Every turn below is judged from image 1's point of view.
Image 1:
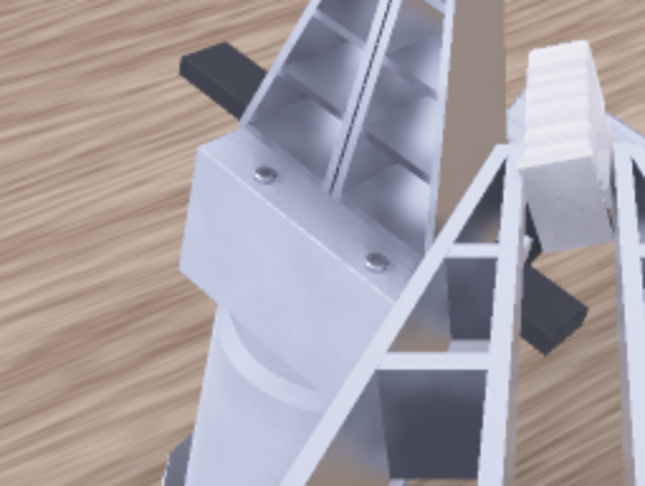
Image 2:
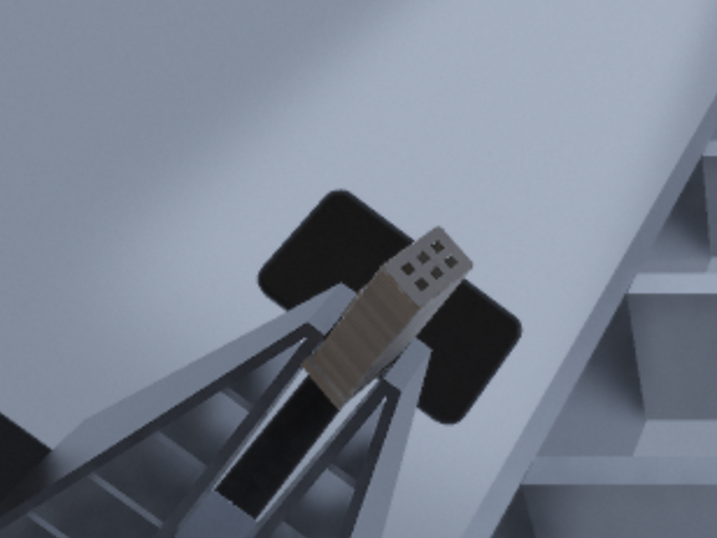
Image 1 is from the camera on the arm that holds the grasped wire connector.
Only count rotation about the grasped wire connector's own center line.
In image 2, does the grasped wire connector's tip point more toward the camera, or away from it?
Toward

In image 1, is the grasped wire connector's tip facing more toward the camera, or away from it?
Away

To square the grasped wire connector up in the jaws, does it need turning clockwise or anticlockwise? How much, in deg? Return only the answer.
13.0° clockwise
